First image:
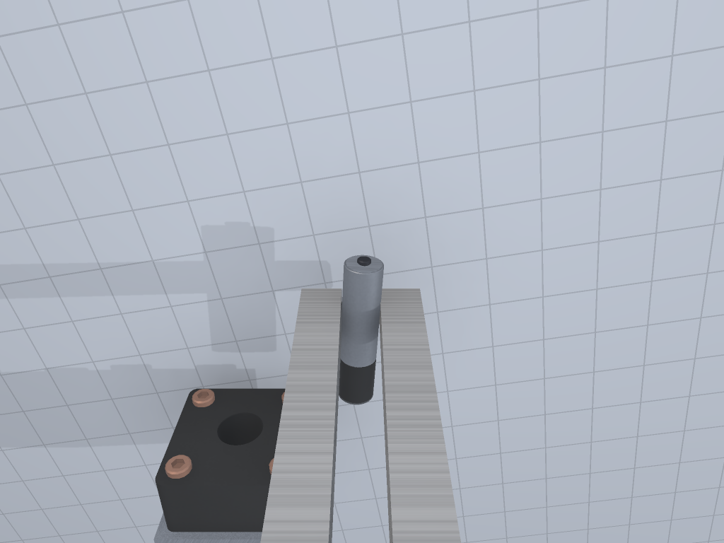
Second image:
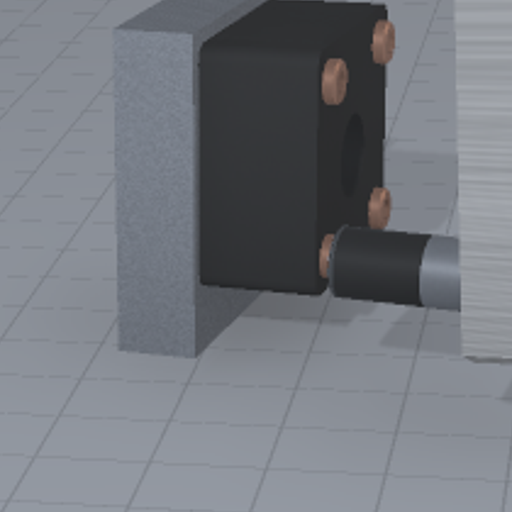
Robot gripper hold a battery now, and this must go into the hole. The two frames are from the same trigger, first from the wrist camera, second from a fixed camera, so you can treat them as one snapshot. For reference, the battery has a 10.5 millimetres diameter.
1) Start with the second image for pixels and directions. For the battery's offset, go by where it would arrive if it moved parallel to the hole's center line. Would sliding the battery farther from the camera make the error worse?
No
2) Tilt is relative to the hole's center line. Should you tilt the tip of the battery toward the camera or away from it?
toward
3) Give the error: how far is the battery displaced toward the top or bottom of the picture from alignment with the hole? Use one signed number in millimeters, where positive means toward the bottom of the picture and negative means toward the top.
+16.0 mm
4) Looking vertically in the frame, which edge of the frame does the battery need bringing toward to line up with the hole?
The top edge
